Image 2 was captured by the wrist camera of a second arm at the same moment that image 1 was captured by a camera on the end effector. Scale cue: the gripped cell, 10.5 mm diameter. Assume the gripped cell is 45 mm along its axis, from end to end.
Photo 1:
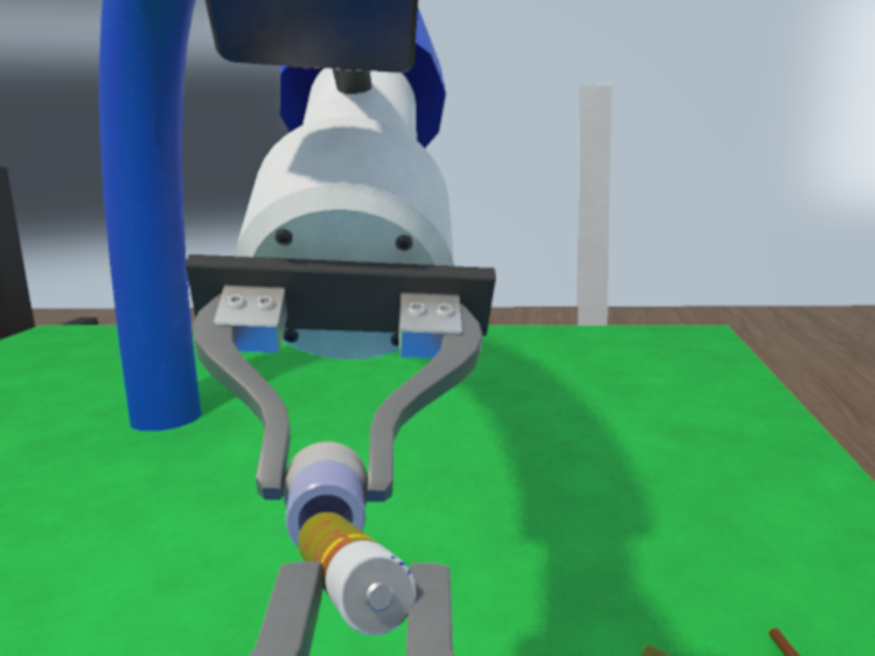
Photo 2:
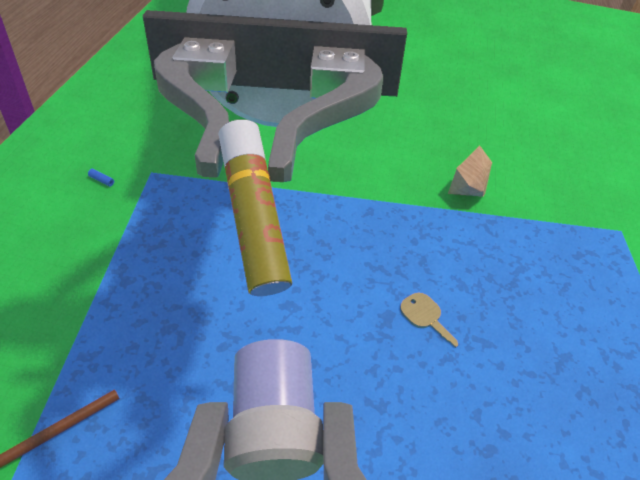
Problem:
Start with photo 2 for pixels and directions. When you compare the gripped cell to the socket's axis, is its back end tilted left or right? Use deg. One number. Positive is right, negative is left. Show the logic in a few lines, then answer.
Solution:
Tip at (270, 289)
30 mm back along its center line: (248, 177)
If it were straight, that would be at (268, 193)
The difference has a component of 20.0 px left
At about 3.89 px/mm, that's 20.0 / 3.89 = 5.1 mm
Its back end leans asin(5.1 / 30) = 10° that way, so its tip points right
Answer: -10
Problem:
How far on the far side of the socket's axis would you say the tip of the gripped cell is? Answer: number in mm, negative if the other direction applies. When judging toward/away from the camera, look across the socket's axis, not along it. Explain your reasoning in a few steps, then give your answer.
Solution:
Photo 2: tip at (270, 289), socket at (272, 356)
Photo 1: tip at (325, 540), socket at (326, 520)
Let g be the gap along the axis, d the offset away from photo 2's camera, and s the offset to the right in photo 2
s ≈ -0.1 mm
In photo 2 it looks 15.1 mm out along the axis: 0.9 g - 0.43 d = 15.1
In photo 1 it looks 3.6 mm out along the axis: 0.4 g + 0.91 d + 0.04 s = 3.6
Solving: g = 15.4 mm, d = -2.8 mm
Answer: -2.8
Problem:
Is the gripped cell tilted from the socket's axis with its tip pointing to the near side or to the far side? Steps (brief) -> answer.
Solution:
Tip at (270, 289)
30 mm back along its center line: (248, 177)
If it were straight, that would be at (268, 193)
The difference has a component of 21.0 px to the near side
At about 2.67 px/mm, that's 21.0 / 2.67 = 7.9 mm
Its back end leans asin(7.9 / 30) = 15° that way, so its tip points to the far side
Answer: Far side
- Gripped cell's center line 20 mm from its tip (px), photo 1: (344, 560)
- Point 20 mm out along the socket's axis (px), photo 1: (325, 566)
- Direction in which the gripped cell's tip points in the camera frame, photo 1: [-0.30, 0.11, 0.95]
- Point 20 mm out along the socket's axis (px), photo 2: (271, 279)
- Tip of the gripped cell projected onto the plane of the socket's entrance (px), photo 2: (272, 350)
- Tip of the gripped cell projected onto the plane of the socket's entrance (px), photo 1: (326, 507)
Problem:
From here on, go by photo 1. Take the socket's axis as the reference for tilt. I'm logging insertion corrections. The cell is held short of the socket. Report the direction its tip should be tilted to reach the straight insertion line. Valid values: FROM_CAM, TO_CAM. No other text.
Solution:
TO_CAM
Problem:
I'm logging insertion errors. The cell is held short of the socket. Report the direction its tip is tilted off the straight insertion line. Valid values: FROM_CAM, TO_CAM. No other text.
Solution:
FROM_CAM
